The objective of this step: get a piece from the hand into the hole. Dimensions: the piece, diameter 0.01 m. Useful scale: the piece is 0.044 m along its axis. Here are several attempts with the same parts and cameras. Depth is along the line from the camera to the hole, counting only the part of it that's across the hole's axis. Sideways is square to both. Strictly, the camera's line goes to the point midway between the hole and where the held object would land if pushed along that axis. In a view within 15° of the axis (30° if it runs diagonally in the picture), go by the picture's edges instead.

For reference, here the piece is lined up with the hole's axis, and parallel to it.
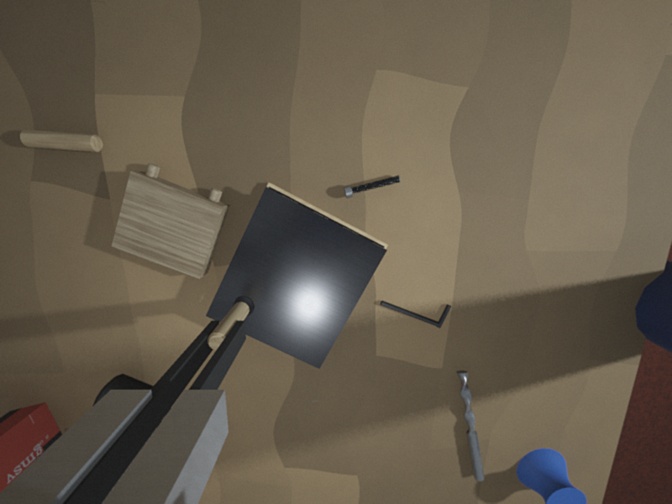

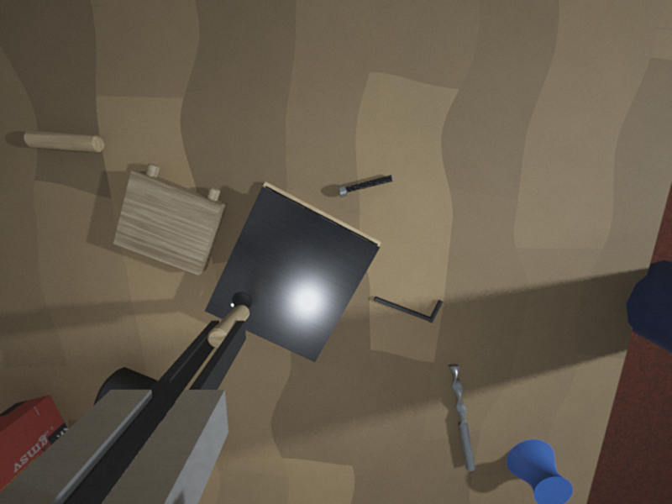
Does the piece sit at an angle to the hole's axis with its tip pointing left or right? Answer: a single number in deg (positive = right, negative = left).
0
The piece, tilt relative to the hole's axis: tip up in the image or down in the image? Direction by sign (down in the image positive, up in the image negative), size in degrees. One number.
6
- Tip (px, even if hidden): [241, 312]
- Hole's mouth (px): [241, 301]
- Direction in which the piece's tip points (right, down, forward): [0.00, -0.12, 0.99]

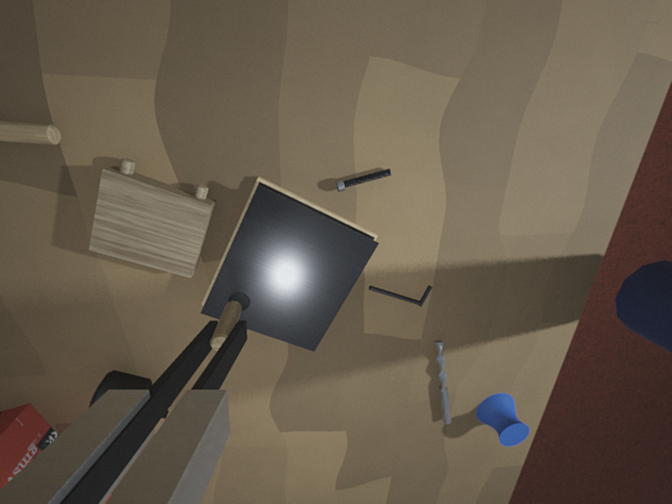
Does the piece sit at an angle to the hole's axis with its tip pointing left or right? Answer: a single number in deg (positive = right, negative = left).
2
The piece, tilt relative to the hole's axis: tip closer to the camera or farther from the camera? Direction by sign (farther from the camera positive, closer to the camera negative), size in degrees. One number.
7
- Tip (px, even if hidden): [233, 307]
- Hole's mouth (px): [239, 301]
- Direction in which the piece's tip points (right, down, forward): [-0.14, -0.25, 0.96]

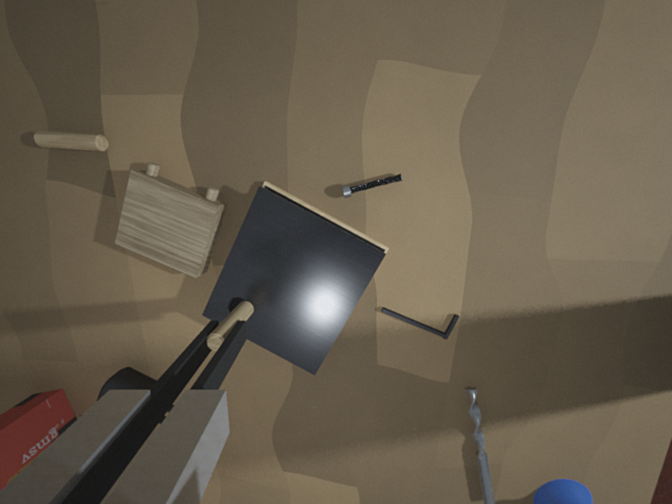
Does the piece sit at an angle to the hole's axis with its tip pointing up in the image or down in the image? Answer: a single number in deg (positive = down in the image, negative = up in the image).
-1
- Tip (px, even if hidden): [246, 307]
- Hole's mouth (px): [238, 307]
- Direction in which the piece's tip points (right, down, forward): [0.10, -0.24, 0.97]

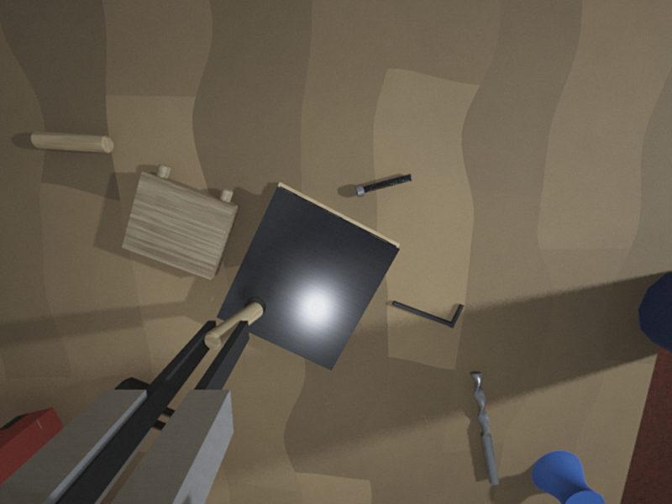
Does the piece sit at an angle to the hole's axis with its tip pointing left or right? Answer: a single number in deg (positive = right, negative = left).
17
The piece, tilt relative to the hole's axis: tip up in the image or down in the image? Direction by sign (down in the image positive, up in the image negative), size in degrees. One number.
-1
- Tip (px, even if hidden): [256, 309]
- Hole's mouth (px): [254, 307]
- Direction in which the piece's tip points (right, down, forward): [0.30, -0.21, 0.93]

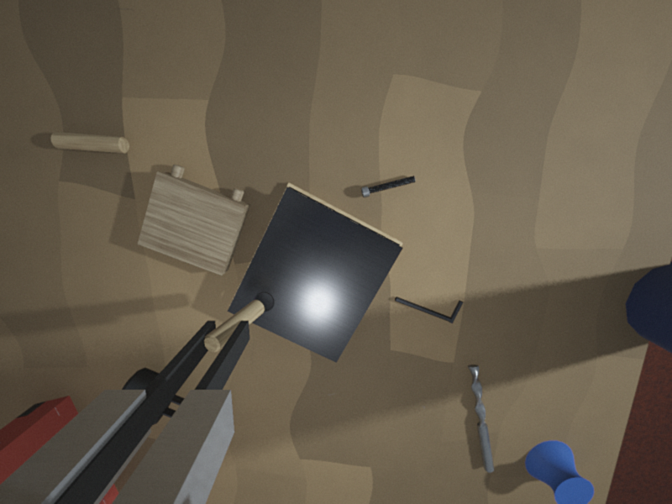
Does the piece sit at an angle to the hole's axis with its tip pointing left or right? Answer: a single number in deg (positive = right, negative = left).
14
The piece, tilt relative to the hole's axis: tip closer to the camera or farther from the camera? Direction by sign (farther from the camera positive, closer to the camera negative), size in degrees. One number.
-15
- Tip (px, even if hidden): [258, 306]
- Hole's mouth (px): [263, 302]
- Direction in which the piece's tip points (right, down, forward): [0.34, -0.29, 0.90]
